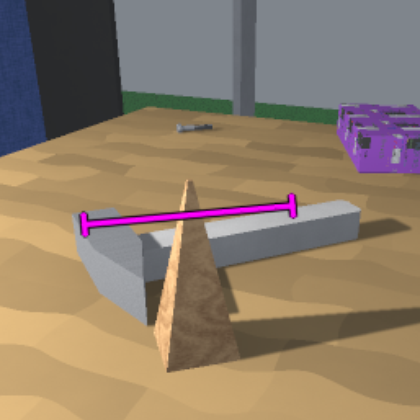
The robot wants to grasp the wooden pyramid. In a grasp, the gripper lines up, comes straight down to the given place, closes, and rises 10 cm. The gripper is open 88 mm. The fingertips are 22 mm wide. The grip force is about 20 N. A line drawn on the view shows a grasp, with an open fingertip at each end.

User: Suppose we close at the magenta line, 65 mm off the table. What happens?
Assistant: It's held firmly, and lifts cleanly.
